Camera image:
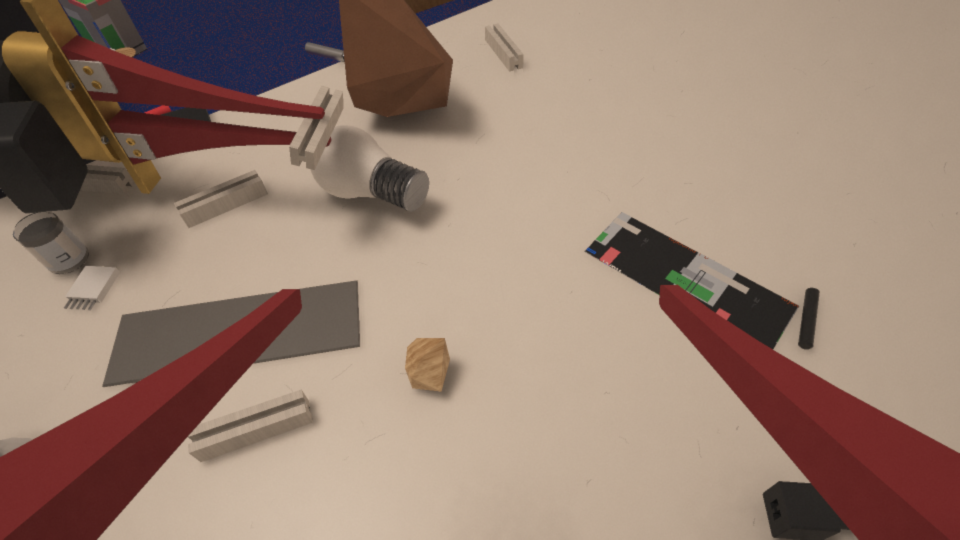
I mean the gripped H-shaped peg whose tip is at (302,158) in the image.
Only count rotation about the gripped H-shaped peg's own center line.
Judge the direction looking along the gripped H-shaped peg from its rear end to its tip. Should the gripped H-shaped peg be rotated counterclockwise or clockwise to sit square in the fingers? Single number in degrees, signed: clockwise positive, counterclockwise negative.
11
